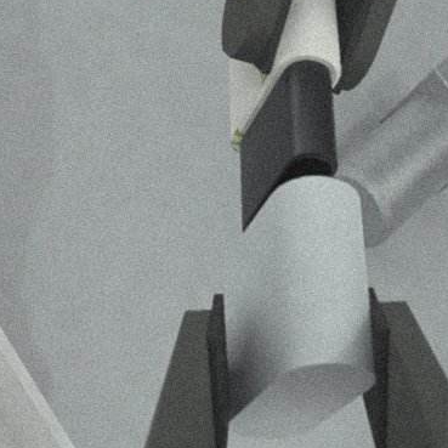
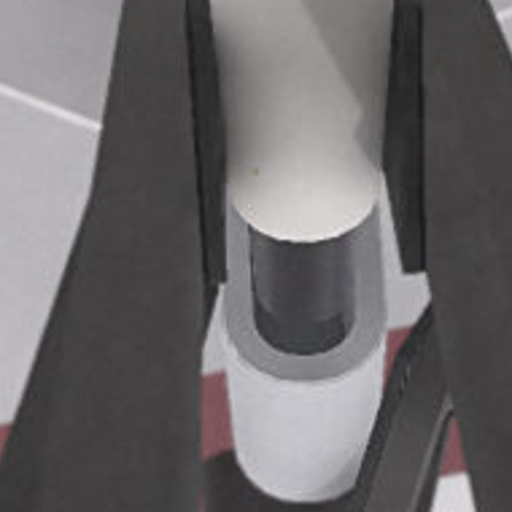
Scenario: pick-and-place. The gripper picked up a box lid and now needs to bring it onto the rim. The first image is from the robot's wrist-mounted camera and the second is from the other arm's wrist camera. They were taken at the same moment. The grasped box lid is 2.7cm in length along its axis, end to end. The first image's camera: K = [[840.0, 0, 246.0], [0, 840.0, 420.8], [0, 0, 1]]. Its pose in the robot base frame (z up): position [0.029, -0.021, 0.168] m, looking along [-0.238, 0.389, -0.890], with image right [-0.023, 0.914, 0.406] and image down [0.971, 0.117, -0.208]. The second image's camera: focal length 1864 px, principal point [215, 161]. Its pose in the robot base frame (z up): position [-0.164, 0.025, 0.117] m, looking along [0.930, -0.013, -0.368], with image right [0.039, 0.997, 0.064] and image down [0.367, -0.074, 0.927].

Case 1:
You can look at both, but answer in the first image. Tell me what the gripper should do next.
It's lined up and straight, so guide it straight on.
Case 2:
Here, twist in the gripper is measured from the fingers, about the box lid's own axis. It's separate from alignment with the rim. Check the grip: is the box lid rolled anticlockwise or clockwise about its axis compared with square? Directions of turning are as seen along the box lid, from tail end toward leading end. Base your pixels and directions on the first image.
Clockwise
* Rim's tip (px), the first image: [287, 200]
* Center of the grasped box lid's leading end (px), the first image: [288, 233]
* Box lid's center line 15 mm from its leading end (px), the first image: [293, 325]
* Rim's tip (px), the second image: [298, 183]
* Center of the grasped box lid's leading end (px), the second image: [298, 216]
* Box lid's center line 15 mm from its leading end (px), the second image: [299, 296]
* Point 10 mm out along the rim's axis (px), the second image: [299, 241]
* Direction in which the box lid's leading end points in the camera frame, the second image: [-0.05, -0.48, -0.88]
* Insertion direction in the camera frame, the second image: [-0.05, -0.48, -0.88]
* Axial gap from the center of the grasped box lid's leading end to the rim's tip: 5.7 mm
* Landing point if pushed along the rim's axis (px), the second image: [297, 182]
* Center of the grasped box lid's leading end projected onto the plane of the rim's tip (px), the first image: [286, 200]
